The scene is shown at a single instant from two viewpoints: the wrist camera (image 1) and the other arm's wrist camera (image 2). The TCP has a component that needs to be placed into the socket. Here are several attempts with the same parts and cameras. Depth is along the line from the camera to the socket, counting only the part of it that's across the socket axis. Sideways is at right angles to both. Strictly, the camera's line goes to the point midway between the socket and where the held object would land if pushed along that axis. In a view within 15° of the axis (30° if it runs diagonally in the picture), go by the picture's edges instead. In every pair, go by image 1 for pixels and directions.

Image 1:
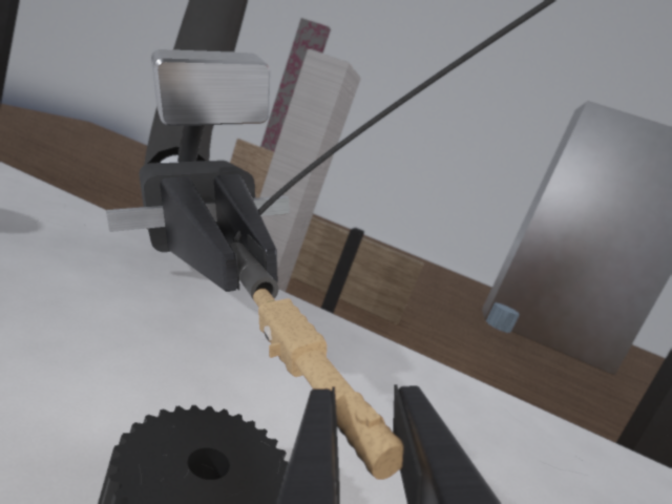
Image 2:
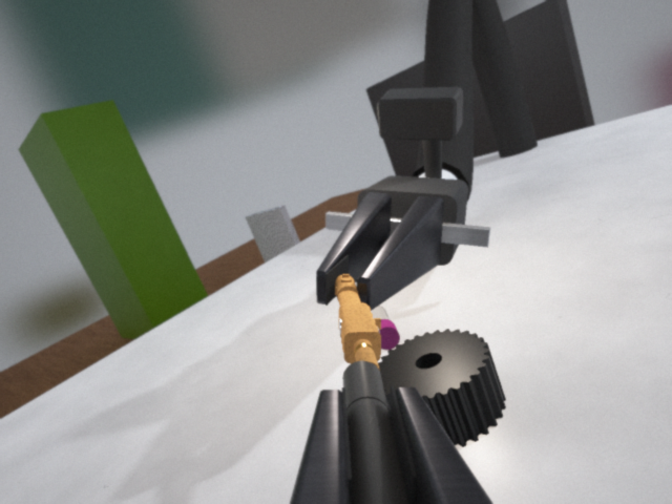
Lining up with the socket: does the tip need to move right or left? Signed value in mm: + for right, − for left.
3
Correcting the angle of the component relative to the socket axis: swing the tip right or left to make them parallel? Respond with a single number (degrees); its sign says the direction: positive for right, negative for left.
2.6
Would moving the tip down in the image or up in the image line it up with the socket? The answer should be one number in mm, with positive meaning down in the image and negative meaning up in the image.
0
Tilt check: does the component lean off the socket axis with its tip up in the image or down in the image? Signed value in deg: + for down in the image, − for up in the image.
-3.4
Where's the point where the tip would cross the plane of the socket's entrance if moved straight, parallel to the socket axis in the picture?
(258, 292)
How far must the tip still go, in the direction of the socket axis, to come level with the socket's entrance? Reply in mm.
3 mm

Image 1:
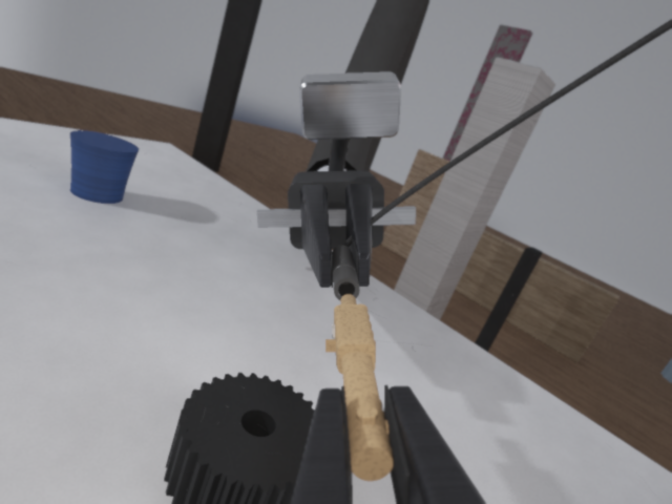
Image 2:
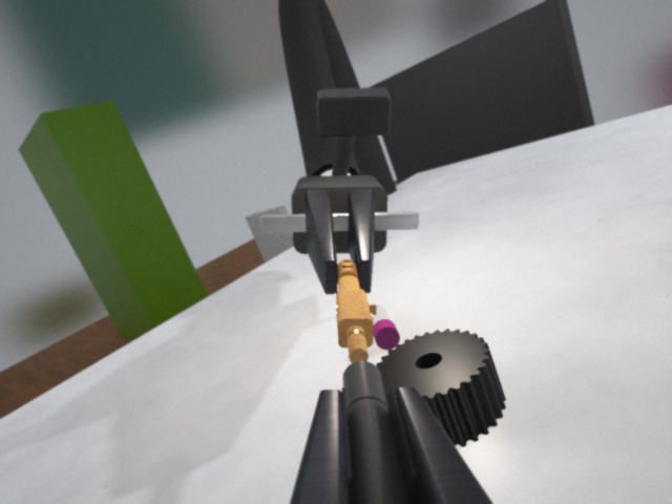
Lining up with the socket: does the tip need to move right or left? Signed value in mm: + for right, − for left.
0
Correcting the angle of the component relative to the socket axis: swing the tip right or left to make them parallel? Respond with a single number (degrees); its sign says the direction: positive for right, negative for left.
0.0
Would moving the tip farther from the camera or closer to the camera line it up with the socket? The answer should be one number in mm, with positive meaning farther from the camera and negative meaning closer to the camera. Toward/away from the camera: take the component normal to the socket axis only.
0
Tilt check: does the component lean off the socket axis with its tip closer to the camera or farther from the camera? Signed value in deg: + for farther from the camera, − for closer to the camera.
0.0
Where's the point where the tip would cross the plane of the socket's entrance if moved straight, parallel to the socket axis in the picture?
(346, 290)
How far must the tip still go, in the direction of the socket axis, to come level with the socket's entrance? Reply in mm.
11 mm

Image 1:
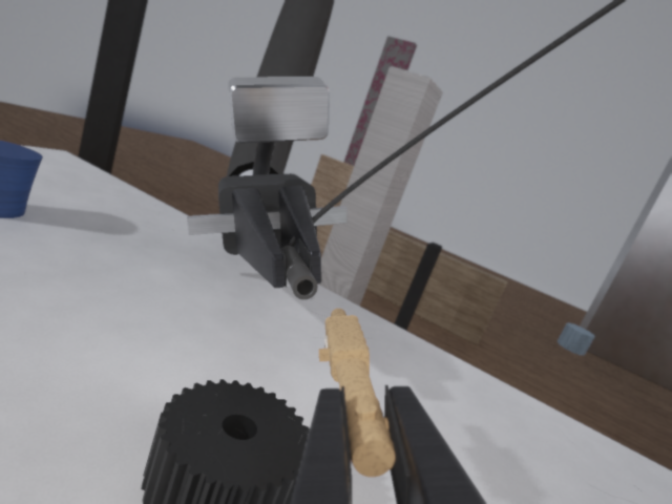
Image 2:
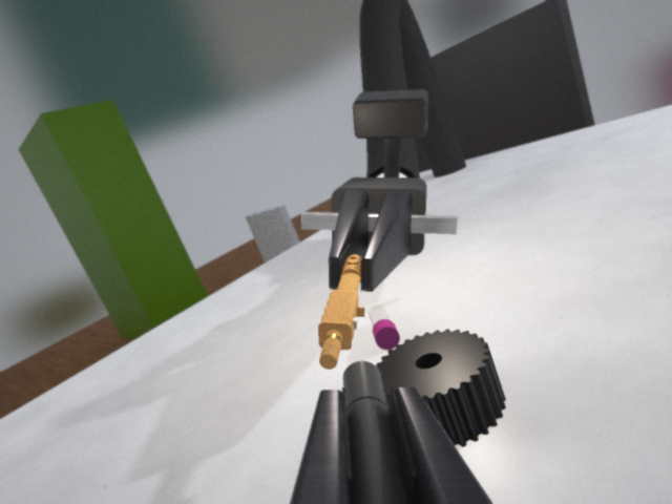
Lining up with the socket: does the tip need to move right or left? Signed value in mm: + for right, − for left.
-6
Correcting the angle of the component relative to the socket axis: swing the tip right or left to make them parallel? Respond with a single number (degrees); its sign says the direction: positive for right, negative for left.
-6.9
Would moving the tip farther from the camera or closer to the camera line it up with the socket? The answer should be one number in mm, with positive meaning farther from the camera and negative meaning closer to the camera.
-9
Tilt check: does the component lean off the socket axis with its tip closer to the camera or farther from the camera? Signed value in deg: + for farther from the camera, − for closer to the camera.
8.3
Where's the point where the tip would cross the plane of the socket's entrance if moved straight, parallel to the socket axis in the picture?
(327, 297)
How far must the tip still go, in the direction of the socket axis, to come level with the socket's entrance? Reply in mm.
18 mm
